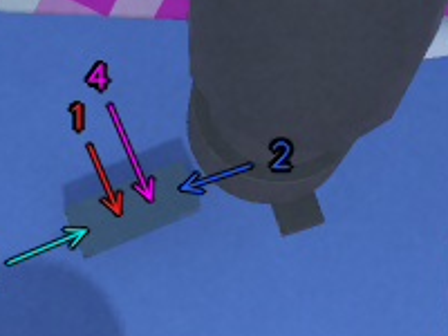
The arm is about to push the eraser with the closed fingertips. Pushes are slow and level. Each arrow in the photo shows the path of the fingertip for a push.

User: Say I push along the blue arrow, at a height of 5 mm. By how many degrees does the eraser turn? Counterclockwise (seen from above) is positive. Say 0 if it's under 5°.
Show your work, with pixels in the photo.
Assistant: The push goes from (250, 165) to (182, 188).
In the photo, it goes mostly left.
The center of mass is at (132, 209).
The push's line passes through the center of mass.
Pushing left, through the center of mass, slides it with almost no turn.
Answer: 0
